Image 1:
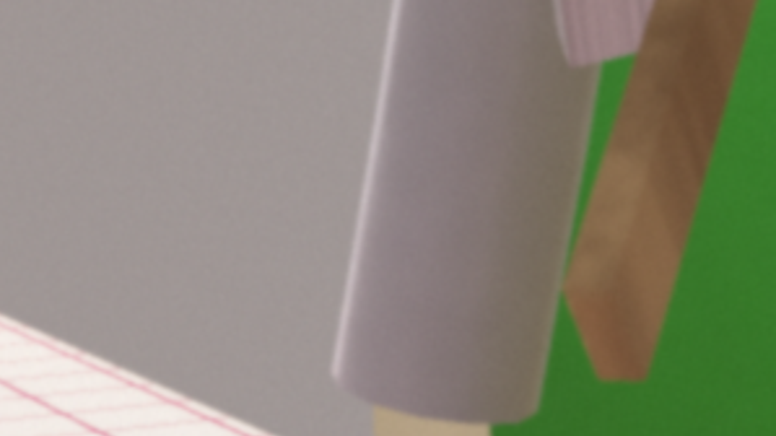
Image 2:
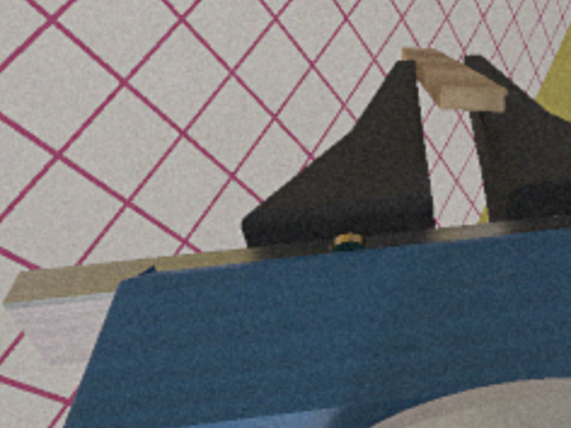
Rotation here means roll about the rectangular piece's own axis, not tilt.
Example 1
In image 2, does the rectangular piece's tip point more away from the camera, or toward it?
Away
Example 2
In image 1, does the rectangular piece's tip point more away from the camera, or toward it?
Toward
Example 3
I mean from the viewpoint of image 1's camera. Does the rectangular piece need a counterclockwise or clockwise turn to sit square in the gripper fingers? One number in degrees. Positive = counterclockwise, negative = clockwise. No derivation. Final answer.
-8
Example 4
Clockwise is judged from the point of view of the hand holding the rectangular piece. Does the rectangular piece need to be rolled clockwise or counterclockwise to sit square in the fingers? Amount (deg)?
Counterclockwise, 8°
